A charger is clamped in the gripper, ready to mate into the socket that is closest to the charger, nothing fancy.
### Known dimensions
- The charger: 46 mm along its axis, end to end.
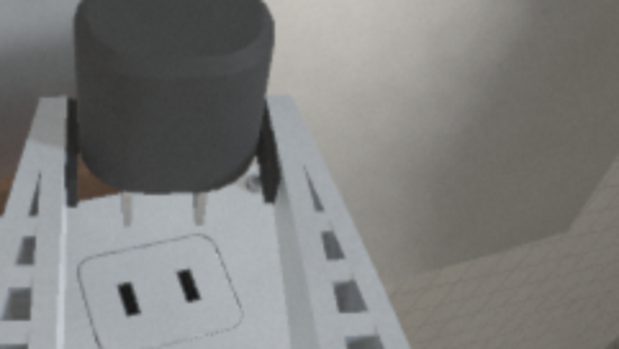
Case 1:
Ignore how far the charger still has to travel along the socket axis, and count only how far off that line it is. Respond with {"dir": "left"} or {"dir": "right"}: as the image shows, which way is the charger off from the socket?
{"dir": "left"}
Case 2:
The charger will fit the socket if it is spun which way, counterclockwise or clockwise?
counterclockwise
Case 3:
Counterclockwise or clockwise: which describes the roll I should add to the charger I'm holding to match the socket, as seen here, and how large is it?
Counterclockwise, 14°.
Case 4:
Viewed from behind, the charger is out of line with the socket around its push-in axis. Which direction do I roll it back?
Counterclockwise
